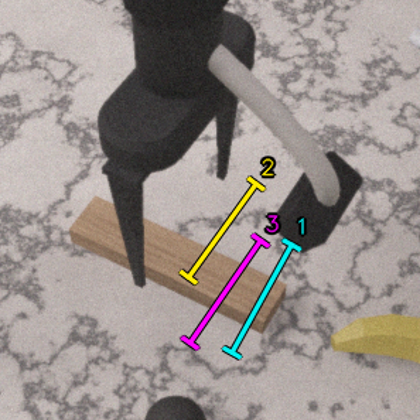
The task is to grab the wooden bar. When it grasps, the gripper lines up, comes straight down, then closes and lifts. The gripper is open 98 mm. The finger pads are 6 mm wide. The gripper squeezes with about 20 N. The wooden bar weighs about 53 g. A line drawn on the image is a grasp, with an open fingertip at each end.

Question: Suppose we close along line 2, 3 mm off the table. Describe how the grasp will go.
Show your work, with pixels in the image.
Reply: Open fingertips: (188, 277) and (256, 183)
Way in: a finger hits the wooden bar at (190, 269).
Answer: A finger hits the wooden bar on the way in.
